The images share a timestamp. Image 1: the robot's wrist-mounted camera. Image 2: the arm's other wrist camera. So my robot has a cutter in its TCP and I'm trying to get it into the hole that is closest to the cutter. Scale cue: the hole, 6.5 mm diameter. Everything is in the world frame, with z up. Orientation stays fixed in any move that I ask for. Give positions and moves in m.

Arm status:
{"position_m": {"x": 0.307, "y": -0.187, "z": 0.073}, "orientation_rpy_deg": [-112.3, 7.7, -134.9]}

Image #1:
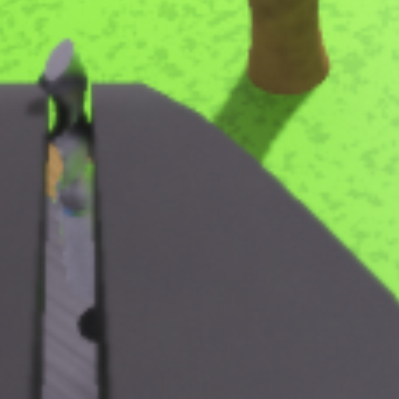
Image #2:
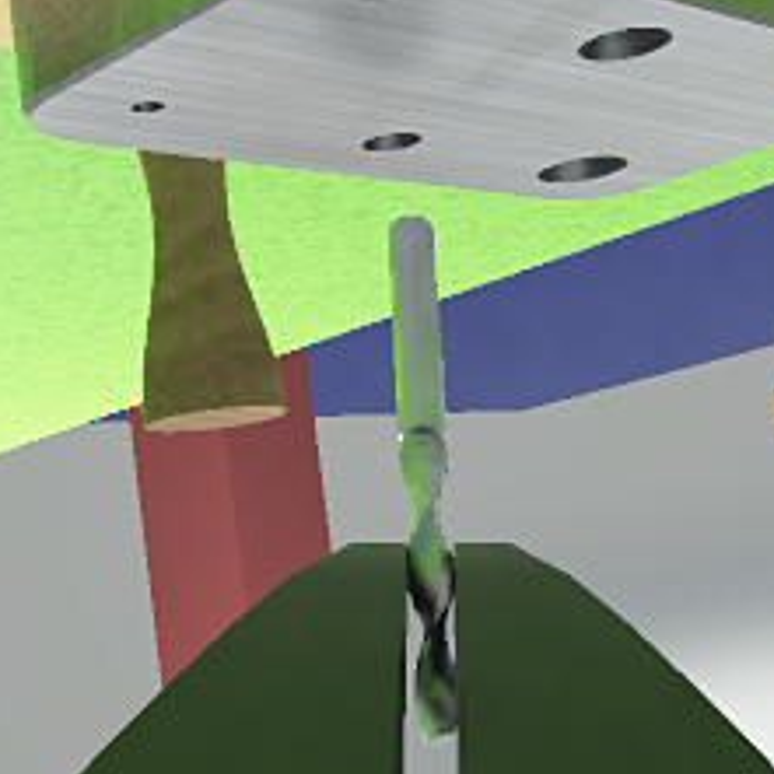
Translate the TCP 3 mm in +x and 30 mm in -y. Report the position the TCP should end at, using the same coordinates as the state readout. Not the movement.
{"x": 0.310, "y": -0.217, "z": 0.073}
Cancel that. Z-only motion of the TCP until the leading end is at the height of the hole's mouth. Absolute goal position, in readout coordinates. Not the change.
{"x": 0.307, "y": -0.187, "z": 0.064}
